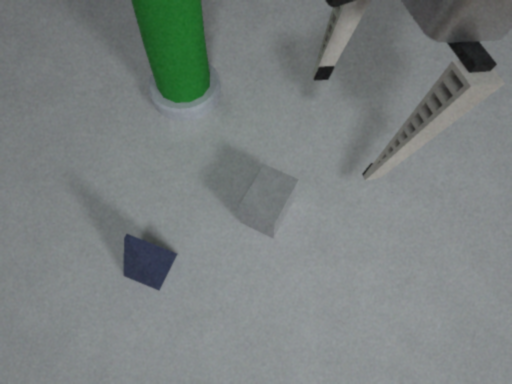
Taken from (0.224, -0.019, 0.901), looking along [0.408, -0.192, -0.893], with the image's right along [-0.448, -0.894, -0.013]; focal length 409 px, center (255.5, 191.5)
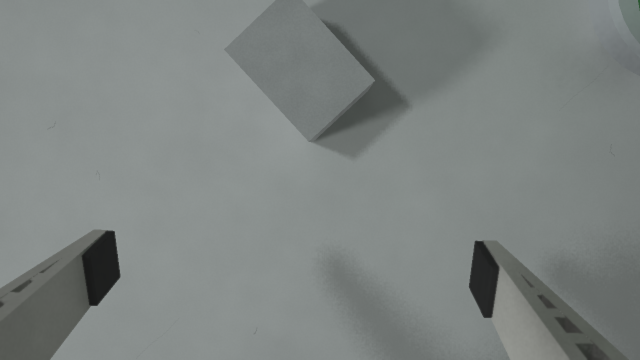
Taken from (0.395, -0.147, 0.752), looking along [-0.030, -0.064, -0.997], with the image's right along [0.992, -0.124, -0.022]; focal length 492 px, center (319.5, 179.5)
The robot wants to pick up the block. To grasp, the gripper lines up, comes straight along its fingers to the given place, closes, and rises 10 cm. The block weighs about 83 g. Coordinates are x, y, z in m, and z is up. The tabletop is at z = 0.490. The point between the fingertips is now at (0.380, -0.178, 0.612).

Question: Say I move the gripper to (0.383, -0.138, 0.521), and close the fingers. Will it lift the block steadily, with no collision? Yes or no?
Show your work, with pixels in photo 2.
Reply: Open fingertips: (194, 128) and (412, 133)
Their height above the table: 0.031 m
Way in: clear.
The fingers overlap it by 0.011 m from their tips.
They meet a corner or a slope.
That's too steep for friction to hold.
Answer: No

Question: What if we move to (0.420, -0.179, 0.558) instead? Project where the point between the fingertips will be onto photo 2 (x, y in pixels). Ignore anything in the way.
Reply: (403, 219)

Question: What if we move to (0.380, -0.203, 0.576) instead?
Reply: (309, 305)

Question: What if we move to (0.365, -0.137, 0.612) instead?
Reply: (220, 126)

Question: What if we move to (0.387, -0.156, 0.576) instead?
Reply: (311, 175)

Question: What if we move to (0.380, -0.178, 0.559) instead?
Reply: (303, 228)

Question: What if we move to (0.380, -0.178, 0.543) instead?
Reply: (305, 222)

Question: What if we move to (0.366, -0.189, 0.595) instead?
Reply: (258, 285)

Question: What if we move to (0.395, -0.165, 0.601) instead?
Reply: (336, 205)
